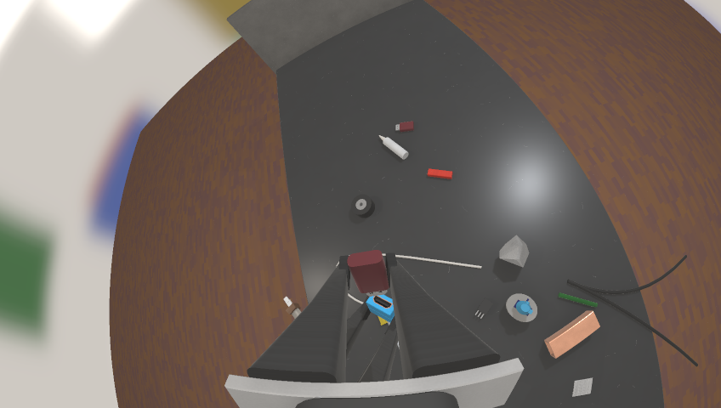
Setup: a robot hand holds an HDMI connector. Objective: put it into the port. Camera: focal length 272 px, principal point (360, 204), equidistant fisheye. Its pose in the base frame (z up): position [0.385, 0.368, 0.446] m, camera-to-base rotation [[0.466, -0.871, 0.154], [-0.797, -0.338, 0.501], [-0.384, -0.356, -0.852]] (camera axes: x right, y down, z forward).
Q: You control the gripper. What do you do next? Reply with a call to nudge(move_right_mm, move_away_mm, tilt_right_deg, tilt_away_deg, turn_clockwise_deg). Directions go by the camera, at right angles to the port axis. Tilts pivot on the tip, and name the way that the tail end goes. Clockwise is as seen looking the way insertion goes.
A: nudge(1.3, 1.1, 1, -10, 38)
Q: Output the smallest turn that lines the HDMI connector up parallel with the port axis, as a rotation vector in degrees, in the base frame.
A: [7, -6, -3]
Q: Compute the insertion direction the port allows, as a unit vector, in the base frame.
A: [-0.38, 0.00, -0.93]
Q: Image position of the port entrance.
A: (381, 302)
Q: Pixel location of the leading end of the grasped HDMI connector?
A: (376, 293)
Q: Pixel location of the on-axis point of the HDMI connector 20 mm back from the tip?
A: (370, 276)
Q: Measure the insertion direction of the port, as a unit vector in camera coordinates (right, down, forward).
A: [0.18, 0.66, 0.73]
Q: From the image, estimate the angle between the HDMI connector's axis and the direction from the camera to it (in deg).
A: 34
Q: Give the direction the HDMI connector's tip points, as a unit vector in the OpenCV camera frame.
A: [0.23, 0.76, 0.60]
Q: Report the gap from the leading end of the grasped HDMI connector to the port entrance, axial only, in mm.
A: 21.6
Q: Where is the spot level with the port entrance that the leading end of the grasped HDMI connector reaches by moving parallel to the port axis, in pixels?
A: (380, 304)
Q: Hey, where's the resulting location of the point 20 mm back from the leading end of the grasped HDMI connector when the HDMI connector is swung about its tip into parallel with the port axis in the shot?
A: (372, 280)
